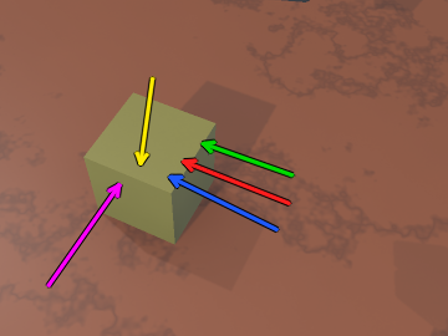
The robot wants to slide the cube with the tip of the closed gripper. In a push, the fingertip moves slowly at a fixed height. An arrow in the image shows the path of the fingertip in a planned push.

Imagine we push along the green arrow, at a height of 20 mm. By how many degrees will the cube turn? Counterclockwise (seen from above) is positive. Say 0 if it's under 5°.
21
